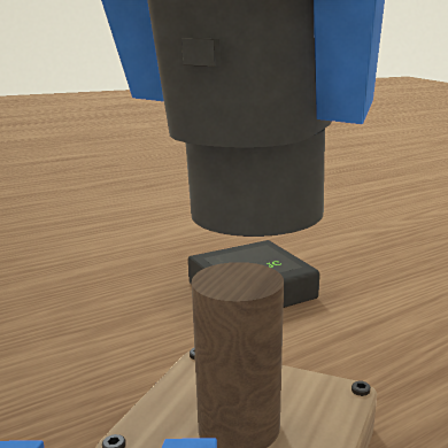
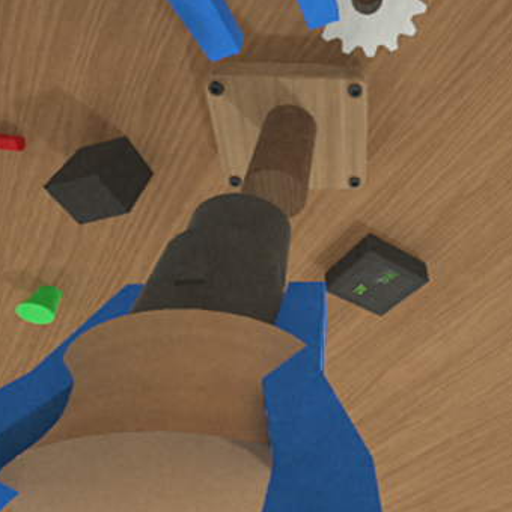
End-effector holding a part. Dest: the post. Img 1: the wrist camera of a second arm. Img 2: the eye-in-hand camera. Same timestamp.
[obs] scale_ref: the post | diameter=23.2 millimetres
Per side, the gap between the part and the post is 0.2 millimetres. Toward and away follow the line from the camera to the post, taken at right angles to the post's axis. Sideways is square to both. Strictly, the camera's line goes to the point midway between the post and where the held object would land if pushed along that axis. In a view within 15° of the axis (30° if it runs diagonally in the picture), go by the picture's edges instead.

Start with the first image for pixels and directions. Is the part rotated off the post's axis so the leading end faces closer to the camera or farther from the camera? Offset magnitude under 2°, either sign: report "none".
none
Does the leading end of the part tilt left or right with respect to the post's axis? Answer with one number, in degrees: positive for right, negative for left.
1.9
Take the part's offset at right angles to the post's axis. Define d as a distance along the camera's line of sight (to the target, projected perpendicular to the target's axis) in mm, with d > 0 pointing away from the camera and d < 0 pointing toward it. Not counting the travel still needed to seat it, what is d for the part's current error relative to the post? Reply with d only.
-5.2
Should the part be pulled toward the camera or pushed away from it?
pushed
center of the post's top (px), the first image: [238, 280]
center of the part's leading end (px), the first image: [258, 214]
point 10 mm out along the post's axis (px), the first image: [237, 243]
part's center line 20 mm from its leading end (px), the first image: [255, 126]
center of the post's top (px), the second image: [273, 196]
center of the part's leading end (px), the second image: [241, 229]
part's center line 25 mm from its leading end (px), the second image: [224, 297]
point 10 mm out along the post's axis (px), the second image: [269, 215]
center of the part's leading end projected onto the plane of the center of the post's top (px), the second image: [254, 190]
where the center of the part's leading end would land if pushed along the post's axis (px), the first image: [257, 289]
